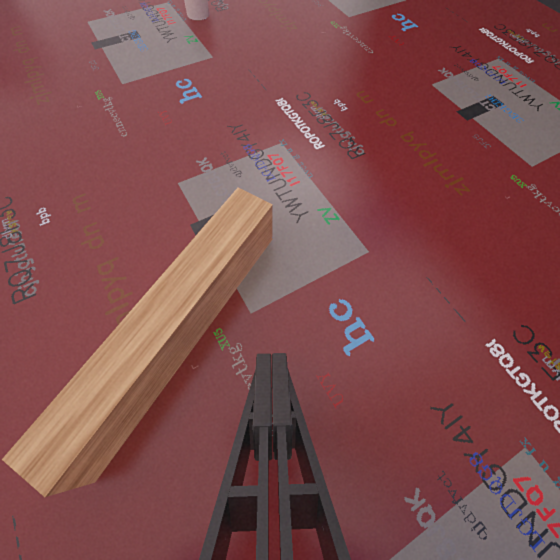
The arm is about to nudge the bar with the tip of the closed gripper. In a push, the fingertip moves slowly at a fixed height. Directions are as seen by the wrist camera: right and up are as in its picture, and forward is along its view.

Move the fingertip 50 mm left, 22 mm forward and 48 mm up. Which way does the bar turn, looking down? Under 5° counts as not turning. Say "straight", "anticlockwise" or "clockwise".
anticlockwise

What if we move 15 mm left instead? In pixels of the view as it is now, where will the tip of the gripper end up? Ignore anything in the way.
(236, 368)

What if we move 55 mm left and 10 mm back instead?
(125, 376)

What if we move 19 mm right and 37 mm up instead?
(317, 278)

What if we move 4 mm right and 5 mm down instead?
(281, 381)
